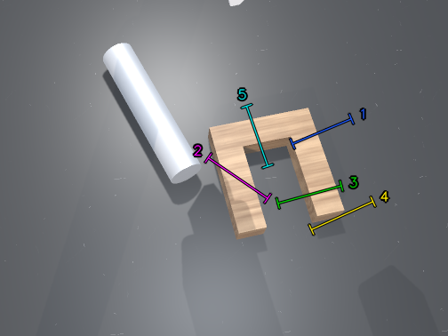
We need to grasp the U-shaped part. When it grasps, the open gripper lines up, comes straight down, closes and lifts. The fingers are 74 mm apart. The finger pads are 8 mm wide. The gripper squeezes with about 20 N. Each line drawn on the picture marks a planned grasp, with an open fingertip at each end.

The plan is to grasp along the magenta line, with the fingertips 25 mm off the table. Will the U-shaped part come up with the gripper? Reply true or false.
false
